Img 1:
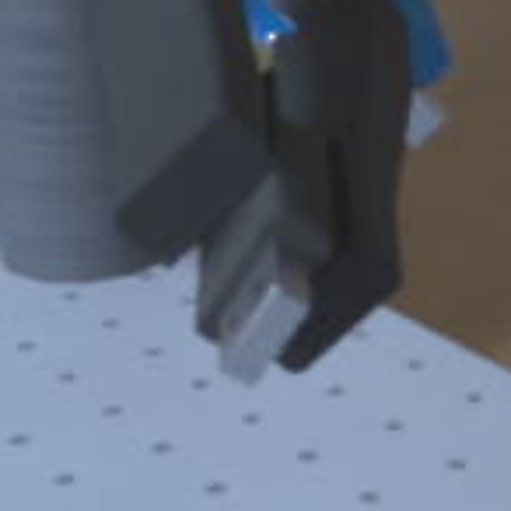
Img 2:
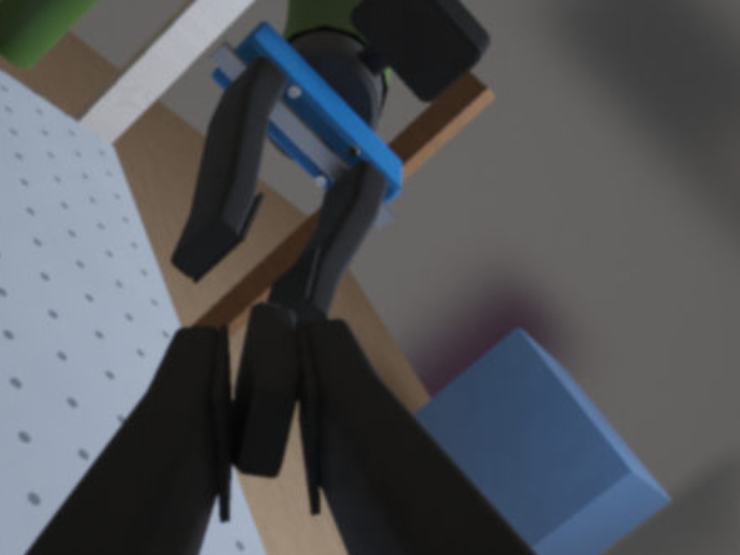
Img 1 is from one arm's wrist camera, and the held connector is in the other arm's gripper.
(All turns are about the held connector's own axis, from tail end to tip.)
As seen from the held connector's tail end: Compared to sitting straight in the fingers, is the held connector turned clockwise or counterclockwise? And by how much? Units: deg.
Clockwise, 14°

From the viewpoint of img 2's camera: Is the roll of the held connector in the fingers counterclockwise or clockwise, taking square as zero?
Clockwise

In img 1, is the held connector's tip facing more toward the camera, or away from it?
Toward
